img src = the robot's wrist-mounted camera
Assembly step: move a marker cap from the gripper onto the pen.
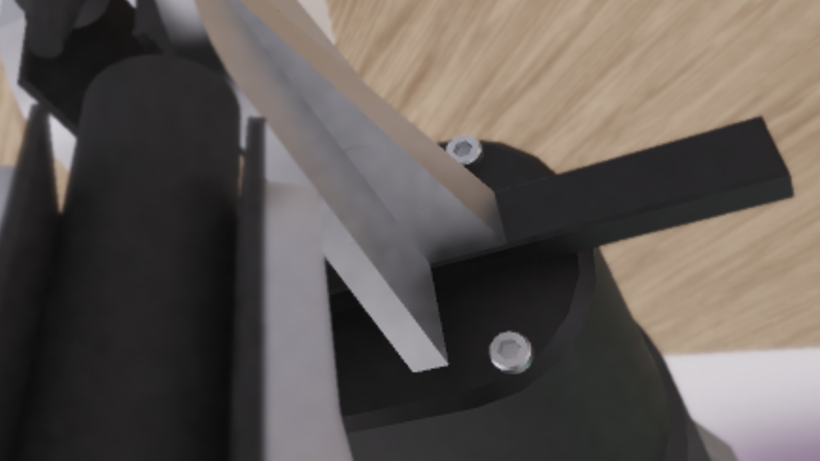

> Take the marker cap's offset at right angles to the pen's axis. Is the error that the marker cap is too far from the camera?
Yes

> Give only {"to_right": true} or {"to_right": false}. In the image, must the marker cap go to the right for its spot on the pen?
{"to_right": false}

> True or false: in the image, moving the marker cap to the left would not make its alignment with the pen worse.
True

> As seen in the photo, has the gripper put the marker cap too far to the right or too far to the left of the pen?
It has put it too far to the right.
